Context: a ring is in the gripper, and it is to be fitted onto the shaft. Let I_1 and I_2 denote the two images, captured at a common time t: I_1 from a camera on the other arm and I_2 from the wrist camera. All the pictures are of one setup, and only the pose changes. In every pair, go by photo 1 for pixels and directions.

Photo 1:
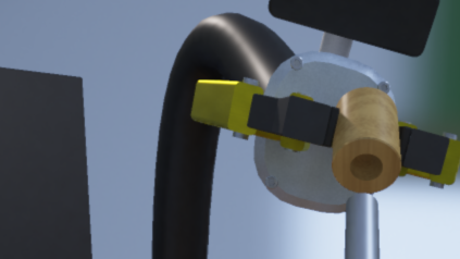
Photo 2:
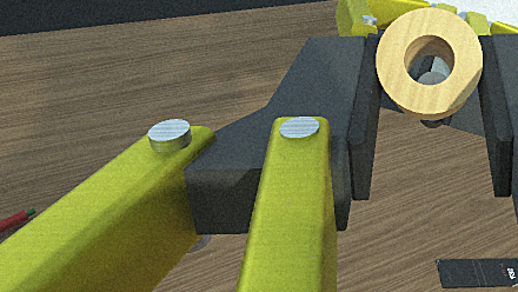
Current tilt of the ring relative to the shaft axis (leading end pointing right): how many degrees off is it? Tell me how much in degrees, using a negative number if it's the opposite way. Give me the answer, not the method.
0

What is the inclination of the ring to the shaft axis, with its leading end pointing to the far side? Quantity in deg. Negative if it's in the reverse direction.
0

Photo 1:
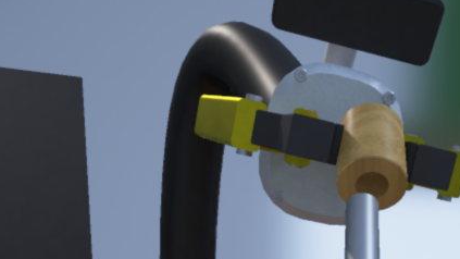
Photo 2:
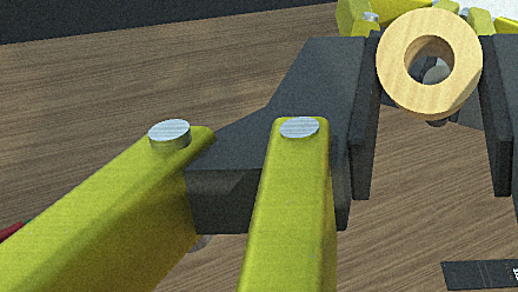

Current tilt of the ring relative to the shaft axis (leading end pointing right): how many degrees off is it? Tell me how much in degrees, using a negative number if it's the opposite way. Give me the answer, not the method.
0

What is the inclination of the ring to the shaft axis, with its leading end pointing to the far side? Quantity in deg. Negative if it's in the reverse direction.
0
